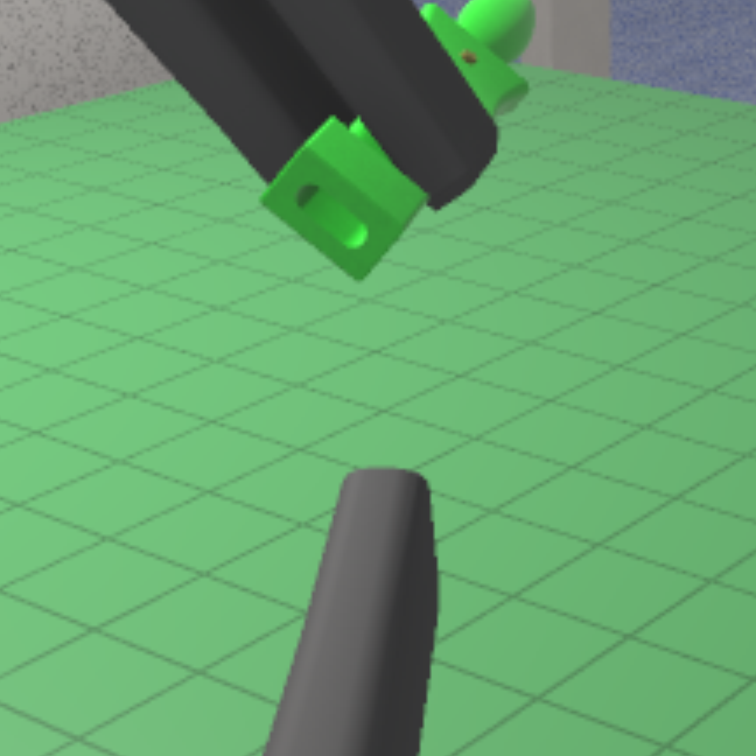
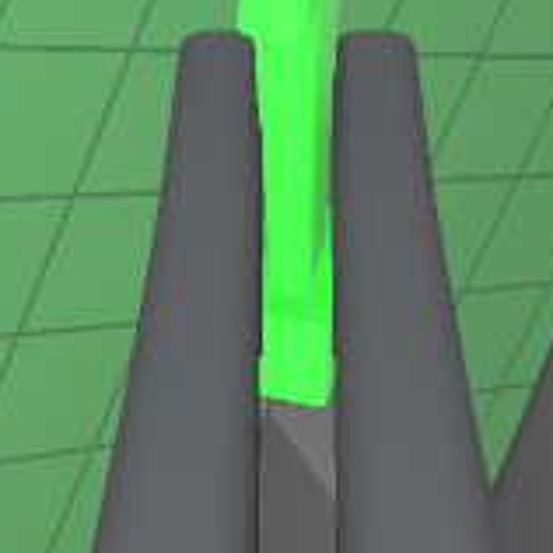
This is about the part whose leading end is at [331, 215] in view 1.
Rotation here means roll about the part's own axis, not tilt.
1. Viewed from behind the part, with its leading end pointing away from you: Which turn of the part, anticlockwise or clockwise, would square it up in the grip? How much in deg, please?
Anticlockwise, 14°

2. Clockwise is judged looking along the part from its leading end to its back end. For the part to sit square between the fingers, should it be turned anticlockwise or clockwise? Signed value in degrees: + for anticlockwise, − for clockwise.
-14

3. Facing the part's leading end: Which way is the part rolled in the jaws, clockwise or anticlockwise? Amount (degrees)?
Anticlockwise, 14°

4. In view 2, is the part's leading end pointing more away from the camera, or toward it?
Away
